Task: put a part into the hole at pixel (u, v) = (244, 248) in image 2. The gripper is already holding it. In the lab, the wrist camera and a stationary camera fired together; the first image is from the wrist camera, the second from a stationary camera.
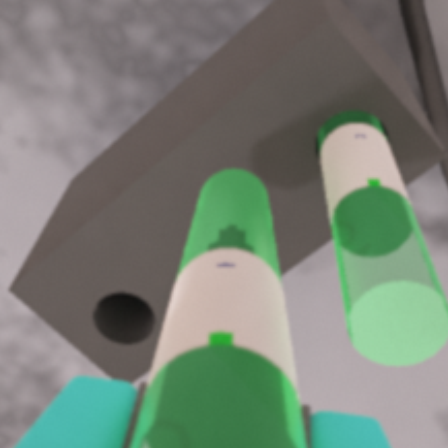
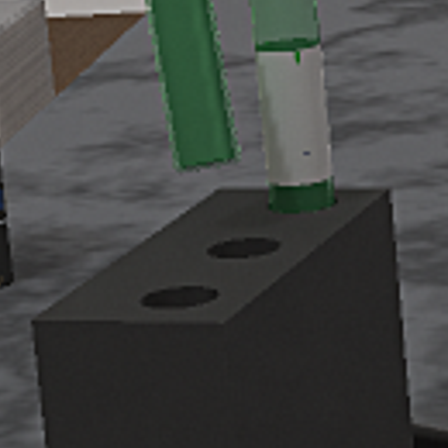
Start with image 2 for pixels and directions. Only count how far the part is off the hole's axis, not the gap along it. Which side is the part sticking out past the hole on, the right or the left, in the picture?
left
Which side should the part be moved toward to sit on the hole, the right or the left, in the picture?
right
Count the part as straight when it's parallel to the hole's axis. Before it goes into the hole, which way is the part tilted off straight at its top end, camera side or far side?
Far side
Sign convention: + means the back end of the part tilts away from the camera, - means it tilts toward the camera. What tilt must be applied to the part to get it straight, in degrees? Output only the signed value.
-14
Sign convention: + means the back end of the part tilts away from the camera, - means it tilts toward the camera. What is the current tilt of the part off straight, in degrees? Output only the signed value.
+14
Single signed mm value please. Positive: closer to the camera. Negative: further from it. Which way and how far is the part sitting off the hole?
-14.2
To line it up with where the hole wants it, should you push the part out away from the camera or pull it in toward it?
Pull in
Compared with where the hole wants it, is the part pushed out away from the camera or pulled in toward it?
Pushed out
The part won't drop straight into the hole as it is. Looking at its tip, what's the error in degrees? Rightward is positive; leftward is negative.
+4°
